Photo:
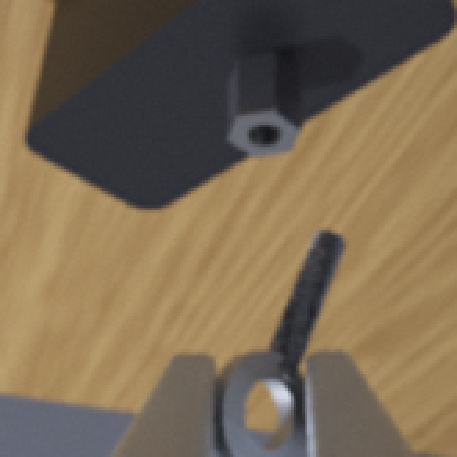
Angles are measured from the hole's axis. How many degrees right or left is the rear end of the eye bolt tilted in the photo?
22° left.
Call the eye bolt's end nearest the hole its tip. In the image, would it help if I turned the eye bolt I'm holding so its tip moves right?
No
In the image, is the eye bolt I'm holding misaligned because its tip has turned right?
Yes
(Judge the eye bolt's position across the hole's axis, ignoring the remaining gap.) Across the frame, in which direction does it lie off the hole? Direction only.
right
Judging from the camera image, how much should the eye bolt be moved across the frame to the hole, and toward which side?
9.4 mm toward the left
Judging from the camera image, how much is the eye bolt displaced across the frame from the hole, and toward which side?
9.4 mm toward the right
